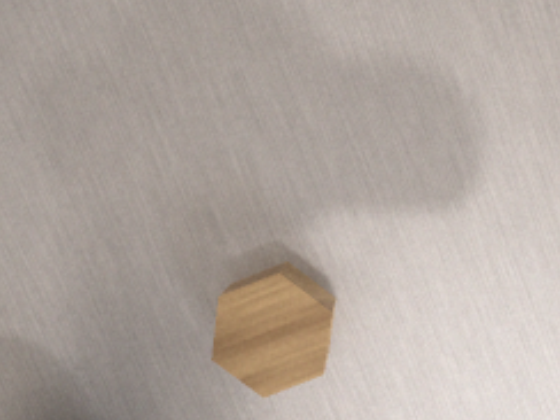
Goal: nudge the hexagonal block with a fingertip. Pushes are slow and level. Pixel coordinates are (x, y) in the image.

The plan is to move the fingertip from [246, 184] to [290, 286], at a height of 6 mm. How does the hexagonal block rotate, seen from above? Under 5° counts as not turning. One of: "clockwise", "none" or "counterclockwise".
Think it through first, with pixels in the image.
In the image, it goes mostly down.
The center of mass is at [275, 328].
The push's line passes right of the center of mass.
Pushing down, right of the center of mass, turns it clockwise.
Answer: clockwise
